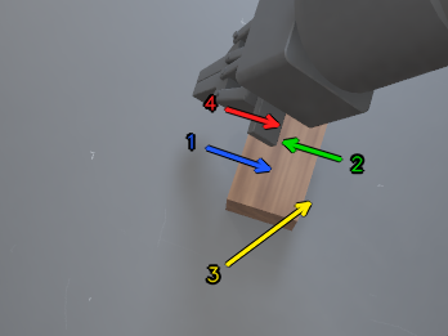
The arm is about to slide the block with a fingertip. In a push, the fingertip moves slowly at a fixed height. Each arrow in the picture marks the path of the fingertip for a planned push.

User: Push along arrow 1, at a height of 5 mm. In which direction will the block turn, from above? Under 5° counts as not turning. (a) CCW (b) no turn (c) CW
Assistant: b
